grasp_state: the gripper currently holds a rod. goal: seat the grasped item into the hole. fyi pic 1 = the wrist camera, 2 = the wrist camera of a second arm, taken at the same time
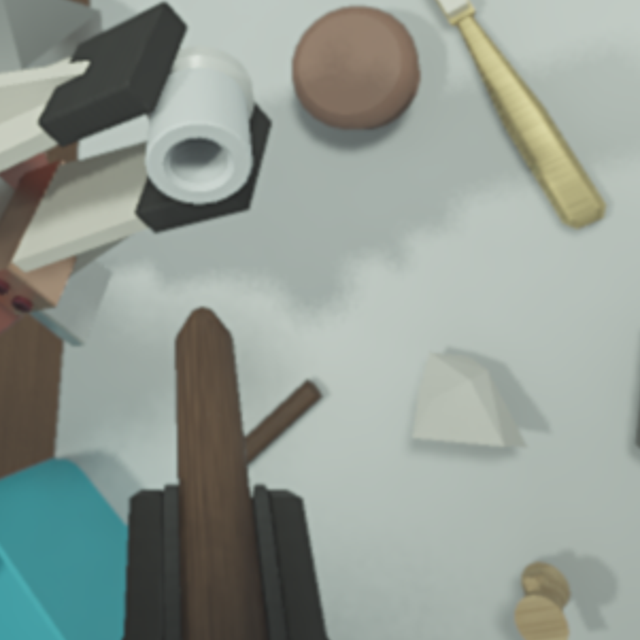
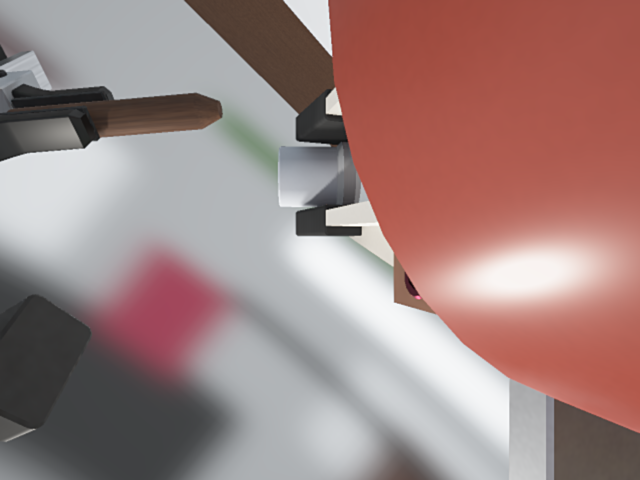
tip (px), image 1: (202,316)
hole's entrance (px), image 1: (198,164)
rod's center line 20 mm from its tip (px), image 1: (208,414)
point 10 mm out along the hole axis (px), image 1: (198,204)
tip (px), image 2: (220,109)
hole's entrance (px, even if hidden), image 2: (279,176)
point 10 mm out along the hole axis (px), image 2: (247,176)
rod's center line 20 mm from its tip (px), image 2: (150,115)
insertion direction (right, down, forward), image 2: [1.00, 0.00, 0.05]
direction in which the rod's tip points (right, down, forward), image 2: [1.00, -0.07, -0.06]
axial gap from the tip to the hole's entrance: 15.8 mm
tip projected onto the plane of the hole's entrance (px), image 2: (277,110)
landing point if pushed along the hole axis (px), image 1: (201,249)

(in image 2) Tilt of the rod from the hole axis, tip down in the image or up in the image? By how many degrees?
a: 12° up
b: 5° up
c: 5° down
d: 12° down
b

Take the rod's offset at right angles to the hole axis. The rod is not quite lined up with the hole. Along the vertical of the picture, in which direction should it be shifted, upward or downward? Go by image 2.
Downward

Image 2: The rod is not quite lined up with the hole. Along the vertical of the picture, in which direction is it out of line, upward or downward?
Upward

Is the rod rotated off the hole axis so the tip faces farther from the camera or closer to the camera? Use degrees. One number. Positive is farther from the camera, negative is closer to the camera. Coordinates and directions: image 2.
-5

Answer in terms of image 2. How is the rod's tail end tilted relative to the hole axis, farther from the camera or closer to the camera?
farther

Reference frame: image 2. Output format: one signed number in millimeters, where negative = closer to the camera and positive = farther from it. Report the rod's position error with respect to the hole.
-8.0
